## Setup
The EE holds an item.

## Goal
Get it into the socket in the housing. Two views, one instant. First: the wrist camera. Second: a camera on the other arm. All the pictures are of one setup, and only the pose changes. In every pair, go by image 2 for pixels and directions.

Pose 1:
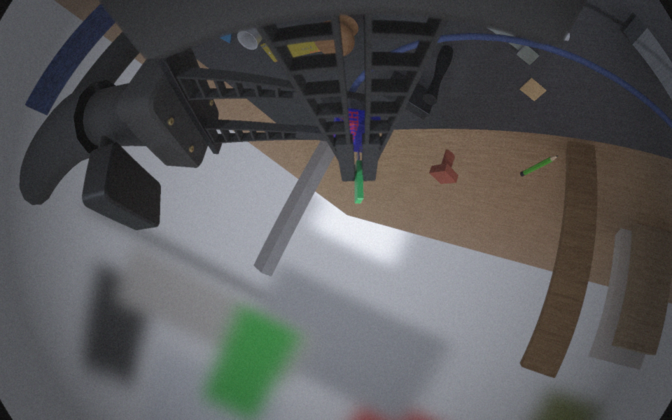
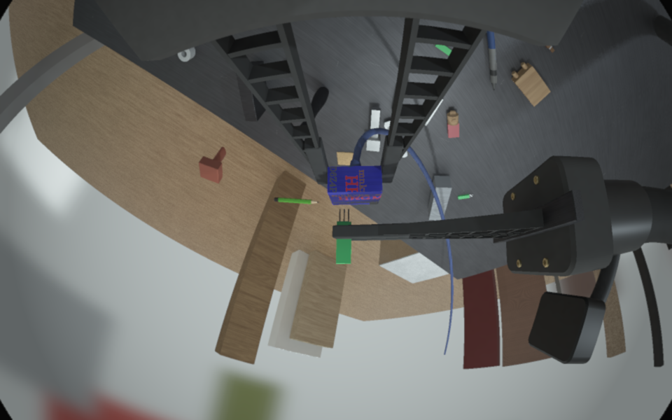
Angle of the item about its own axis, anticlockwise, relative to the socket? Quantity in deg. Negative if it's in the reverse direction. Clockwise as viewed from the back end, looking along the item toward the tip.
-1

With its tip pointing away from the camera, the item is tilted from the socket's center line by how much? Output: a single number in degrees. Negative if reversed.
0
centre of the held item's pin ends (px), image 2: (344, 208)
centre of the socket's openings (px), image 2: (356, 197)
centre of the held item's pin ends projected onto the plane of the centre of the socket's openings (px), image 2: (344, 201)
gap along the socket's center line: 4.7 mm

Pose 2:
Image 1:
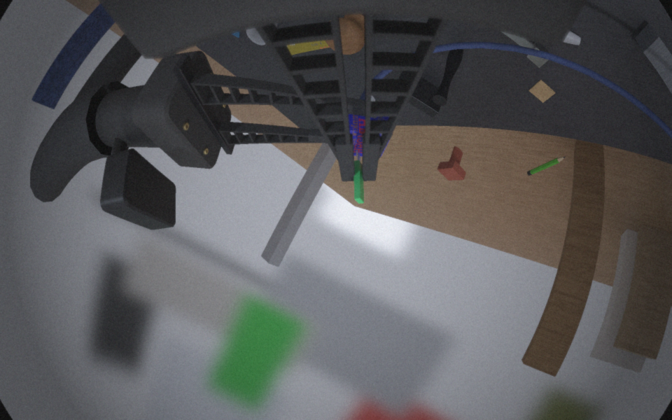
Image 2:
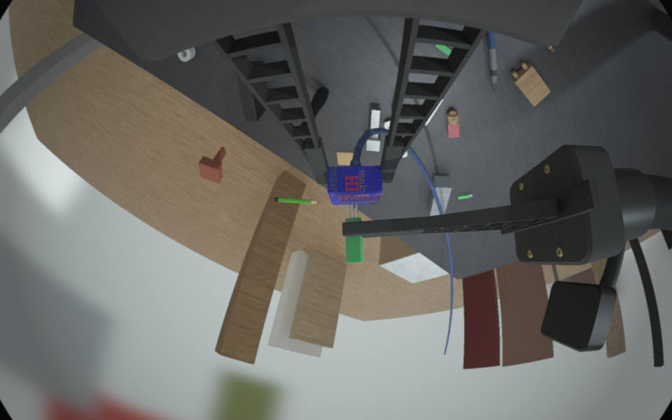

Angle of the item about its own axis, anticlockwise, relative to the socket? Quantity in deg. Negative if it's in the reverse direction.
25

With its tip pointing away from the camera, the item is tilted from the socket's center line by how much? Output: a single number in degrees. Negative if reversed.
-1
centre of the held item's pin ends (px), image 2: (352, 204)
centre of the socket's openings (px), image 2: (356, 197)
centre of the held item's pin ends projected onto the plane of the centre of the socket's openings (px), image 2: (352, 197)
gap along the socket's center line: 4.2 mm

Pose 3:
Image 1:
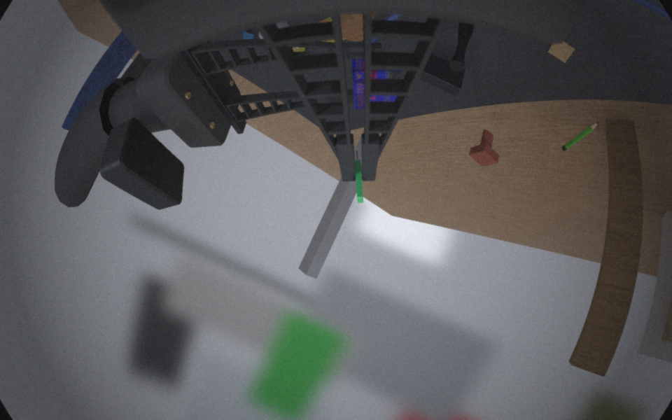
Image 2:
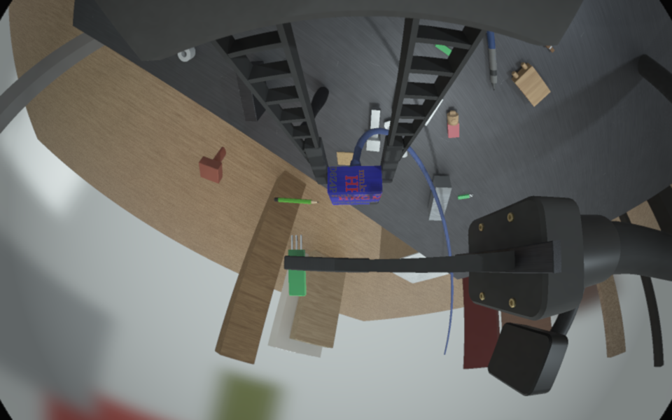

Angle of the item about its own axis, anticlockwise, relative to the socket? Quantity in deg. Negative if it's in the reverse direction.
2

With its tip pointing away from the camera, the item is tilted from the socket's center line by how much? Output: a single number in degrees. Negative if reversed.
-2
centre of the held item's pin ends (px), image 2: (296, 235)
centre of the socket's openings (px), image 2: (356, 197)
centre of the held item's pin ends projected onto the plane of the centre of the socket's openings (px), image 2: (297, 195)
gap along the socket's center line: 21.9 mm

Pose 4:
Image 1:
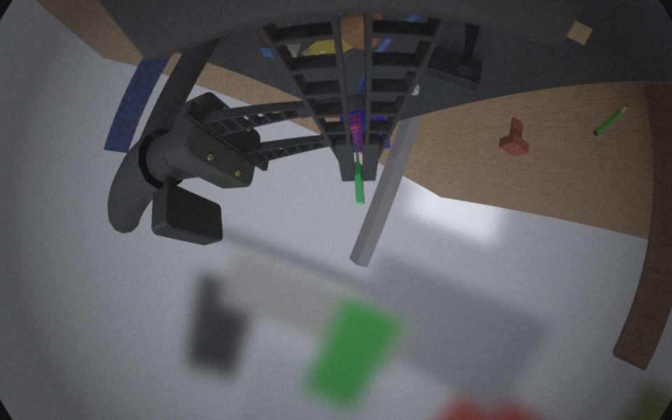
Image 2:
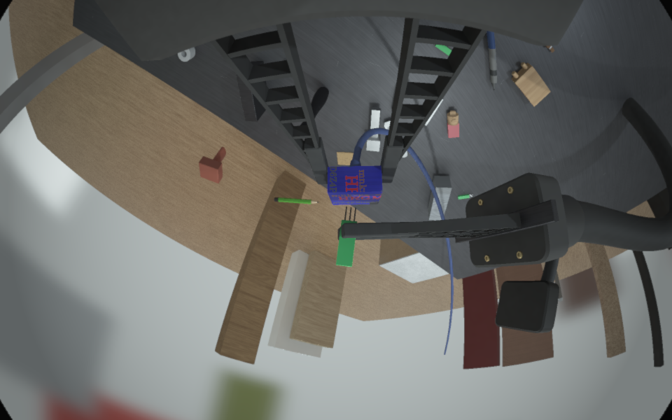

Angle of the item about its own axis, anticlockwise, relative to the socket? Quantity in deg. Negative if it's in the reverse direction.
0

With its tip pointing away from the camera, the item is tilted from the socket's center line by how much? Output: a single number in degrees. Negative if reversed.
0
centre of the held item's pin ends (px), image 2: (351, 207)
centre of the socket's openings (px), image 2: (356, 197)
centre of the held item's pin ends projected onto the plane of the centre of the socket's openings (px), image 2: (351, 196)
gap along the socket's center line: 6.1 mm

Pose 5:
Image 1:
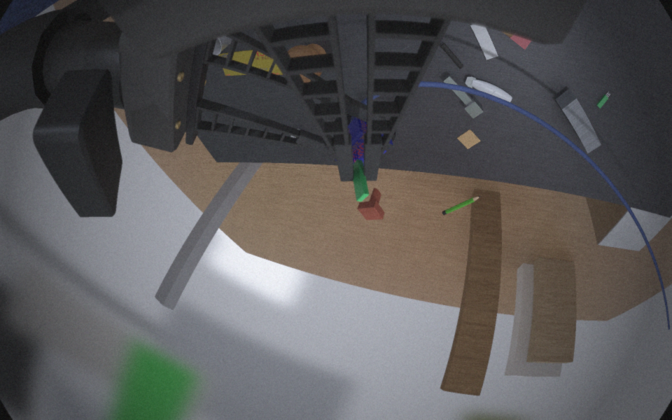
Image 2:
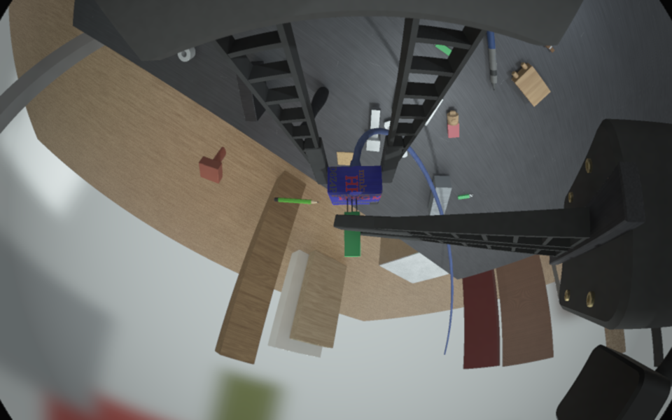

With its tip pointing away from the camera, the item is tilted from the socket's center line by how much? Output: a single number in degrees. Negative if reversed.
-1
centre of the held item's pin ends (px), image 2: (351, 198)
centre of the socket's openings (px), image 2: (356, 197)
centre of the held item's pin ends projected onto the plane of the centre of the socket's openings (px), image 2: (351, 197)
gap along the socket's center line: 0.9 mm

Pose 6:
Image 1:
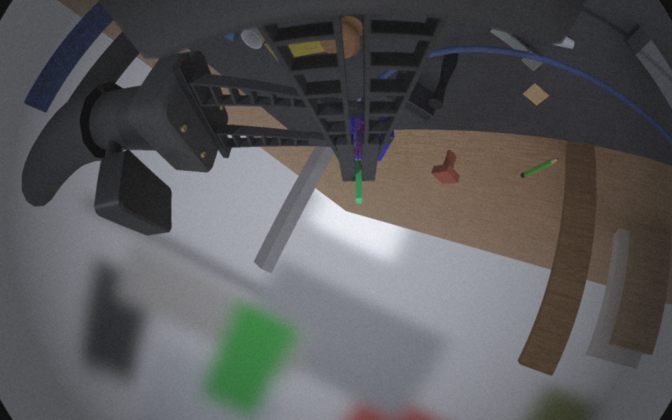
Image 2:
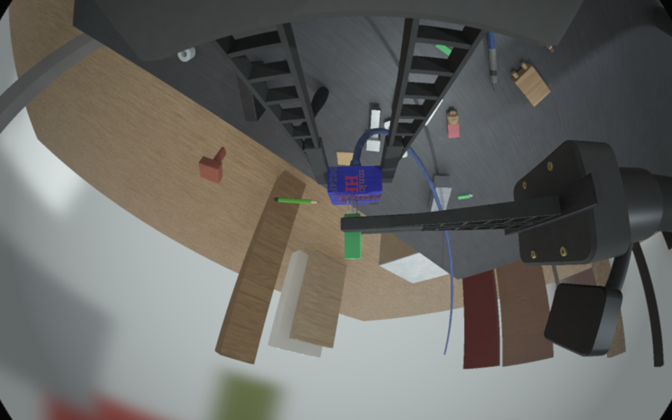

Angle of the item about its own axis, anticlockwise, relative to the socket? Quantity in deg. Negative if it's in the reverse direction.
11

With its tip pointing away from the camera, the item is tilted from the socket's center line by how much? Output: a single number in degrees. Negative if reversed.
0
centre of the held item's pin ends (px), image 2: (352, 200)
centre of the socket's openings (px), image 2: (356, 197)
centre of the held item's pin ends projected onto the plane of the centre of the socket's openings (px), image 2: (352, 197)
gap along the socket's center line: 2.0 mm
